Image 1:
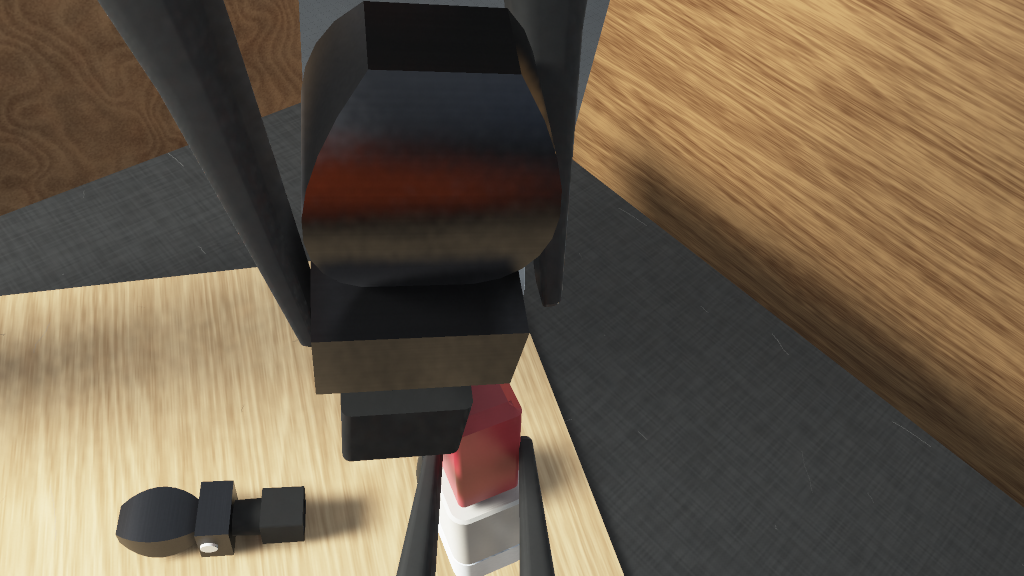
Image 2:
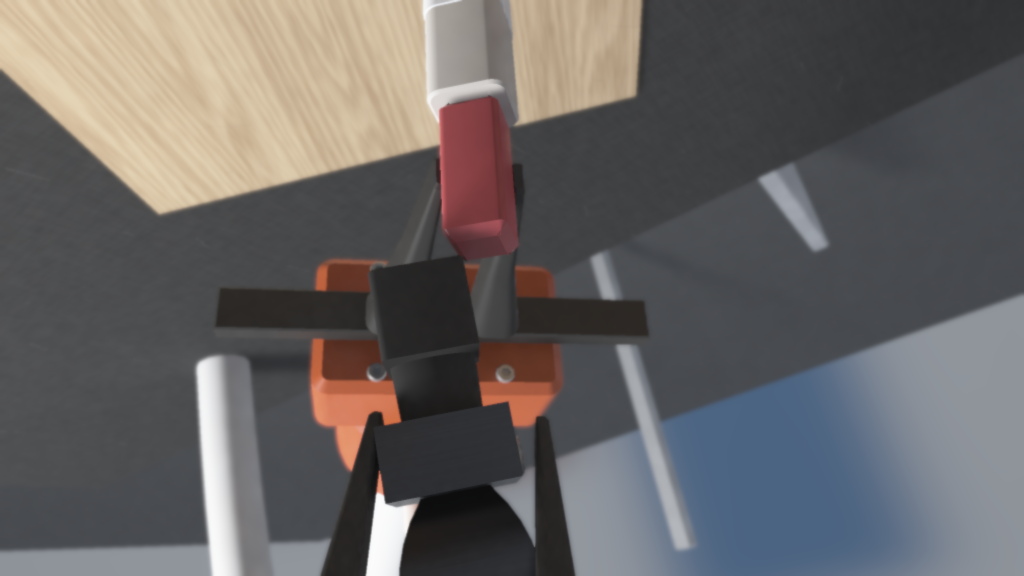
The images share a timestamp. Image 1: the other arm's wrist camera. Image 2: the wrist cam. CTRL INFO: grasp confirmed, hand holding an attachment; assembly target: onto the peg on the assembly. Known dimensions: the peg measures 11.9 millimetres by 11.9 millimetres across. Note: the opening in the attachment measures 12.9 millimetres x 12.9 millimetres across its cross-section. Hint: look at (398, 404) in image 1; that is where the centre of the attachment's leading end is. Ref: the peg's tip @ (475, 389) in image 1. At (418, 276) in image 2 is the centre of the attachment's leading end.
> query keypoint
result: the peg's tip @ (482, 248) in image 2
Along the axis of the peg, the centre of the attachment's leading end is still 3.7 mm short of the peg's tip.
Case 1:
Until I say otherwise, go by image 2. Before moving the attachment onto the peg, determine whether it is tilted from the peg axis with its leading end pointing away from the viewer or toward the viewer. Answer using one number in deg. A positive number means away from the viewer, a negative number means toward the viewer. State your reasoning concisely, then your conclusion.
If it were straight, the attachment would be seen about 65° from end-on
It's seen about 71° from end-on
Its tail end leans 71 - 65 = 6° away from the viewer, so its leading end points toward the viewer
So: -6
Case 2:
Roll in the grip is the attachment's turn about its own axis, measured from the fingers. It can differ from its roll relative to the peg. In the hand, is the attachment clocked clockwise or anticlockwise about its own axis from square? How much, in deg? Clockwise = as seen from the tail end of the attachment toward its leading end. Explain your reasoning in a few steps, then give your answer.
Across its leading end, its midline runs from (372, 284) to (463, 269)
Square in the fingers, that would run from (372, 285) to (463, 268)
So it's rolled about 1° clockwise
So: clockwise, 1°
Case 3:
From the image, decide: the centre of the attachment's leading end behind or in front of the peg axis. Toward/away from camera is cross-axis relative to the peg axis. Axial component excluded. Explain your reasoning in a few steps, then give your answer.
Image 2: leading end at (418, 276), peg at (482, 248)
Image 1: leading end at (398, 404), peg at (475, 389)
Let g be the gap along the axis, d the offset away from image 2's camera, and s the offset to the right in image 2
s ≈ -11.9 mm
In image 2 it looks 4.6 mm out along the axis: 0.89 g + 0.45 d + 0.02 s = 4.6
In image 1 it looks -1.7 mm out along the axis: 0.52 g - 0.85 d + 0.06 s = -1.7
Solving: g = 3.7 mm, d = 3.4 mm
So: behind
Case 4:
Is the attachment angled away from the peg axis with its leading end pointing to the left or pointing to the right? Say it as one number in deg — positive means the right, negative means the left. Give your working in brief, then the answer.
Leading end at (418, 276)
50 mm back along its center line: (467, 558)
If it were straight, that would be at (423, 562)
The difference has a component of 43.1 px to the right
At about 6.2 px/mm, that's 43.1 / 6.2 = 7.0 mm
Its tail end leans asin(7.0 / 50) = 8° that way, so its leading end points to the left
So: -8
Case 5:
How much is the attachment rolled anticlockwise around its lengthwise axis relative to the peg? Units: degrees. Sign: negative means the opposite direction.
-15
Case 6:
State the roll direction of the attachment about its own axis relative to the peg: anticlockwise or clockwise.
clockwise
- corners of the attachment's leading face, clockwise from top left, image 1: (339, 357), (448, 352), (459, 453), (342, 462)
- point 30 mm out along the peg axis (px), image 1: (470, 267)
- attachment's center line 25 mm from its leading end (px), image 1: (408, 321)
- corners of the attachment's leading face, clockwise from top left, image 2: (366, 270), (462, 253), (463, 282), (377, 297)
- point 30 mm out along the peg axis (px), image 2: (491, 407)
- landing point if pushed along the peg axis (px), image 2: (417, 258)
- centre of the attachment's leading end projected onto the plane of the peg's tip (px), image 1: (400, 416)
